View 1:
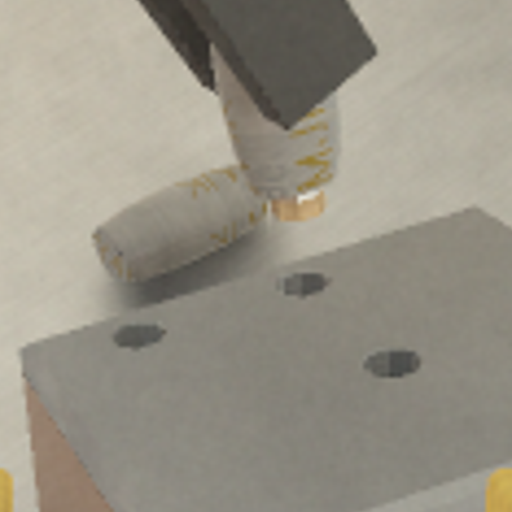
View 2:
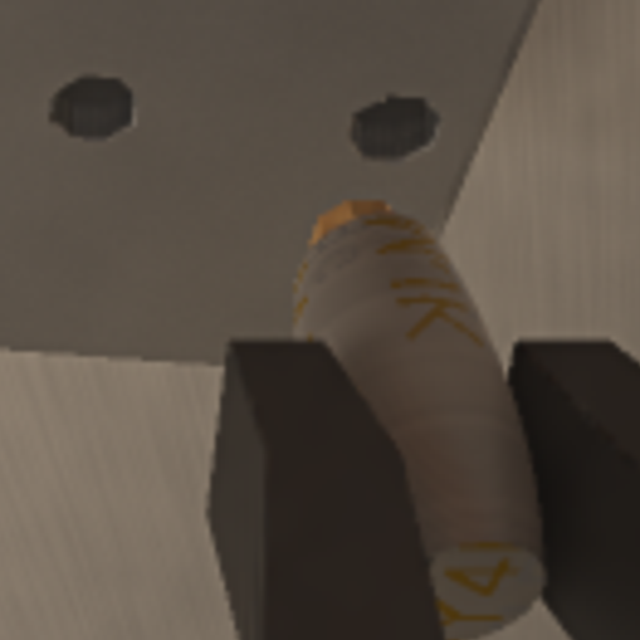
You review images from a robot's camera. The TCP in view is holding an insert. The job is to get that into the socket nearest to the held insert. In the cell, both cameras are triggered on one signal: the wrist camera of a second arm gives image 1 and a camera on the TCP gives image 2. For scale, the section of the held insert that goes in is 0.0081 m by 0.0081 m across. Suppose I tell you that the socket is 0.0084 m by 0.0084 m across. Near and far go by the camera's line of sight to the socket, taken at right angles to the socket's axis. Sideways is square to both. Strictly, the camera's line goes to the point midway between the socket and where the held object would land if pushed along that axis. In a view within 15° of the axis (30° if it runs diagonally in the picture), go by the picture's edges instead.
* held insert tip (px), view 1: [300, 212]
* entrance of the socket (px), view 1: [302, 283]
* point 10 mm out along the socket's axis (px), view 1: [298, 232]
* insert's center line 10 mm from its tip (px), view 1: [290, 155]
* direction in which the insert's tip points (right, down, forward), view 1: [0.24, 0.88, 0.41]
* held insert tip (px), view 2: [354, 229]
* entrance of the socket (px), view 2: [394, 130]
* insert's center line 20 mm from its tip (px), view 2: [399, 384]
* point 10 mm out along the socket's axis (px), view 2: [405, 199]
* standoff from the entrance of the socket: 16.9 mm
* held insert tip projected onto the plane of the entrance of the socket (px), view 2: [338, 111]
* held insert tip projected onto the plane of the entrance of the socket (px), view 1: [308, 301]
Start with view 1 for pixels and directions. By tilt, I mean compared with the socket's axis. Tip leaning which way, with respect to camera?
Toward the camera.
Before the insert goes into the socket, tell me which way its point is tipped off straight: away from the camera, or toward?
Toward
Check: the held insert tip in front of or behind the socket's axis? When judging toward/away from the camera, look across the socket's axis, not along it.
in front
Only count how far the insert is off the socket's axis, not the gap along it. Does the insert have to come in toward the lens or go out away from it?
out
